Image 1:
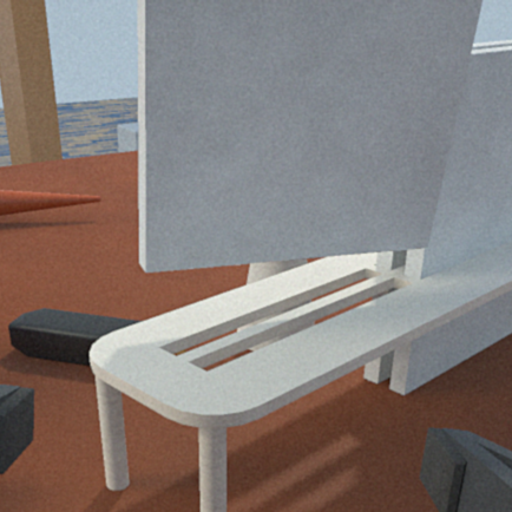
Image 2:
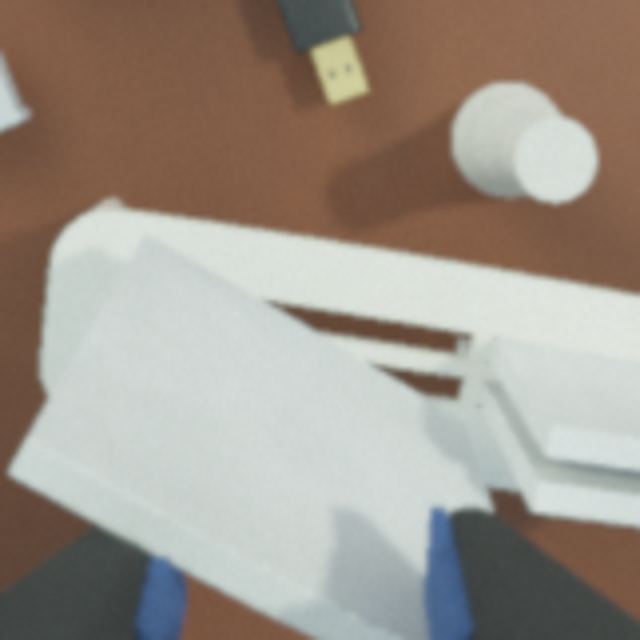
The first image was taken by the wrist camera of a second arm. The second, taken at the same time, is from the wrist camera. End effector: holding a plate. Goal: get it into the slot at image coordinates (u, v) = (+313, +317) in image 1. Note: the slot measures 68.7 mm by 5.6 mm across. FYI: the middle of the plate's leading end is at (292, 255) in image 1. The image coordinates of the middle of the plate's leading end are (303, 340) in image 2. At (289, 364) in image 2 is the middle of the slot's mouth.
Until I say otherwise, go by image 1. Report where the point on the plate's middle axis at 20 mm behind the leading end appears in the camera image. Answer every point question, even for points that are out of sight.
(302, 163)
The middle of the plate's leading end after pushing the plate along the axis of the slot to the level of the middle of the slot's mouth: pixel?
(289, 305)
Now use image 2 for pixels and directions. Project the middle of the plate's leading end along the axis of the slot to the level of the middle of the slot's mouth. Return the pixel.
(303, 323)
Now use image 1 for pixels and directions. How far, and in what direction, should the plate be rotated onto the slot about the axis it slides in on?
23 degrees counterclockwise
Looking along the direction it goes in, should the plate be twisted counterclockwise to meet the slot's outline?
Yes.
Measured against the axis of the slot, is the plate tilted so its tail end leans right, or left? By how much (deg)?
right, 4°
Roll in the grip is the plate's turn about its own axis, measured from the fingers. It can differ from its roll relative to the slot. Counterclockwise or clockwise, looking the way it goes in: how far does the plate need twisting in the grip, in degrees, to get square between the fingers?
counterclockwise, 32 degrees
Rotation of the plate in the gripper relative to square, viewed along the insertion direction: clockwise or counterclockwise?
Clockwise
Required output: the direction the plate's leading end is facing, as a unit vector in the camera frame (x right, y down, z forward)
[-0.08, 0.82, 0.57]
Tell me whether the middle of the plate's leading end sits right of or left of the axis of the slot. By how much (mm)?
left, 5.4 mm
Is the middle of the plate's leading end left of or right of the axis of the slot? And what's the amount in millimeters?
left, 5.4 mm
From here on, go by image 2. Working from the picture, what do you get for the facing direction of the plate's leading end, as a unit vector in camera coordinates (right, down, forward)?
[0.00, -0.39, 0.92]
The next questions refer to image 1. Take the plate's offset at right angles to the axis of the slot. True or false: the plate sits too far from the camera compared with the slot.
True
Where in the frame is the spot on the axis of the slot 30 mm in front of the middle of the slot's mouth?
(322, 179)
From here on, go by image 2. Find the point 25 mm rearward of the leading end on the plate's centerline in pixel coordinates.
(302, 395)
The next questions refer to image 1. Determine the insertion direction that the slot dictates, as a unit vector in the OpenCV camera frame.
[-0.02, 0.85, 0.52]
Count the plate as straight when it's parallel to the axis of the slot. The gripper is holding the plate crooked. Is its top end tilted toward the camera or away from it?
toward
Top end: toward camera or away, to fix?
away
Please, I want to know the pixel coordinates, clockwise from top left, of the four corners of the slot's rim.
(187, 361), (394, 277), (413, 283), (207, 371)
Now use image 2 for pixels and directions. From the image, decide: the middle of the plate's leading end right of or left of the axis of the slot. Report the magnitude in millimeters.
right, 2.6 mm
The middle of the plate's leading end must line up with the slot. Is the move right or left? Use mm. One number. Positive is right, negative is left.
-2.6
